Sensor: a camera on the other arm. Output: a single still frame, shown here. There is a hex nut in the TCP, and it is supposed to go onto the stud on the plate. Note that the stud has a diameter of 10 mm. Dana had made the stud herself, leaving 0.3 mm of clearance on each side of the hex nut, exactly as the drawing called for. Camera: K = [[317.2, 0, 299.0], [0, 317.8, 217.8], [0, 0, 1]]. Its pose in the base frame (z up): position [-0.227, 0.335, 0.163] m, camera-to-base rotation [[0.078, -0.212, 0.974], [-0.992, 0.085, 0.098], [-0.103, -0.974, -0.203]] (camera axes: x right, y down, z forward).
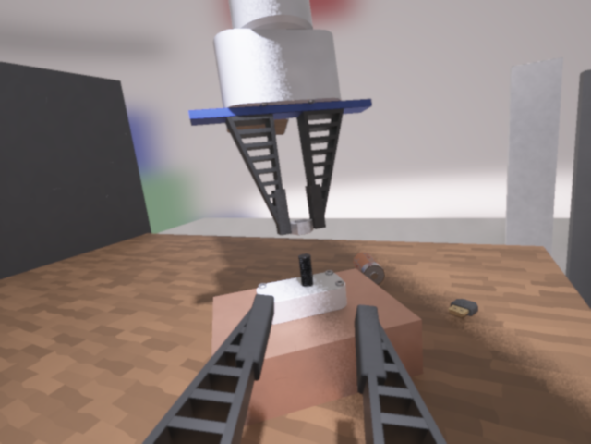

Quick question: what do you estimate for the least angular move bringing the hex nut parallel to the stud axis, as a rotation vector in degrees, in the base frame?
[1, -1, 0]
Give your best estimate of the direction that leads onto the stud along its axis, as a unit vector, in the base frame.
[0.00, 0.00, -1.00]
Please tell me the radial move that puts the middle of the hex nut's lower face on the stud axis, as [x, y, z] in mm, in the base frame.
[0.0, -0.2, 0.0]
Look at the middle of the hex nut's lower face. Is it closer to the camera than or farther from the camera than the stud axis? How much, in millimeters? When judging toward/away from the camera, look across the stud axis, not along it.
Can't tell exactly from this view: somewhere between 6.0 mm closer and 5.0 mm farther. A closer look or another angle would help.
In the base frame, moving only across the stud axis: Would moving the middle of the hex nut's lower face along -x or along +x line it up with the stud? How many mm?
Unclear from this view: probably between 7.0 mm -x and 3.0 mm +x. A closer look or another angle would help.
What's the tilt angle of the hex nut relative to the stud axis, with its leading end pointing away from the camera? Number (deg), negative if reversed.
-2
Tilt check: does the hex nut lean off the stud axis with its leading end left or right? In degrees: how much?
right, 1°
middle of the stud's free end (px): [304, 255]
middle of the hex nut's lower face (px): [301, 232]
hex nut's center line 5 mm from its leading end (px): [301, 225]
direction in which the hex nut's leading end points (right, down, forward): [0.11, 0.98, 0.18]
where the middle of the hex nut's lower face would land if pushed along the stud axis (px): [304, 255]
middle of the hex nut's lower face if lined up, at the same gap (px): [302, 232]
